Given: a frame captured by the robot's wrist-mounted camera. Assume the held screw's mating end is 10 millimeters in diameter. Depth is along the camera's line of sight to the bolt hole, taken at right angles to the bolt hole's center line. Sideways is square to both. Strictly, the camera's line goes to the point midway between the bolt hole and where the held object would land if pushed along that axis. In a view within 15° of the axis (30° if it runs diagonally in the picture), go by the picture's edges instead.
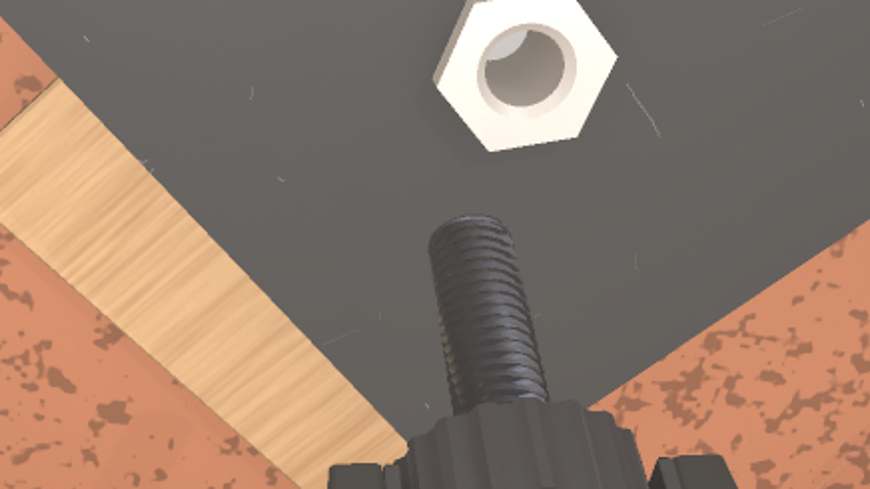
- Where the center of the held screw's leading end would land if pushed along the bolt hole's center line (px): (434, 159)
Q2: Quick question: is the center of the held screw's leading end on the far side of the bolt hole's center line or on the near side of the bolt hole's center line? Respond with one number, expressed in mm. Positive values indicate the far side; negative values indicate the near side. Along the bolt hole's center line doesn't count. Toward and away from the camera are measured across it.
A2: 4
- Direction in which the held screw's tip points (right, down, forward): [-0.03, -0.69, 0.72]
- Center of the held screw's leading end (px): (469, 242)
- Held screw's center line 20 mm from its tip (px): (496, 382)
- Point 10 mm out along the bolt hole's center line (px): (545, 97)
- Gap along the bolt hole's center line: 25 mm
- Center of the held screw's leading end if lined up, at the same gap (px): (579, 142)
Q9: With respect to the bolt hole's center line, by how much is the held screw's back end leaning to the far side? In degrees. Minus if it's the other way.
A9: 17
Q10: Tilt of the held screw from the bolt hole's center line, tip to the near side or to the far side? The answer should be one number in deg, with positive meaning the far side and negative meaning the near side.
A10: -17
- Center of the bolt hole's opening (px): (527, 72)
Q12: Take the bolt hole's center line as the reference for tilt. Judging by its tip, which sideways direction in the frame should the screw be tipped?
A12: Left
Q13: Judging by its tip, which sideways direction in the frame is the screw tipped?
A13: Right
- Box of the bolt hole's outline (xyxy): [487, 33, 566, 110]
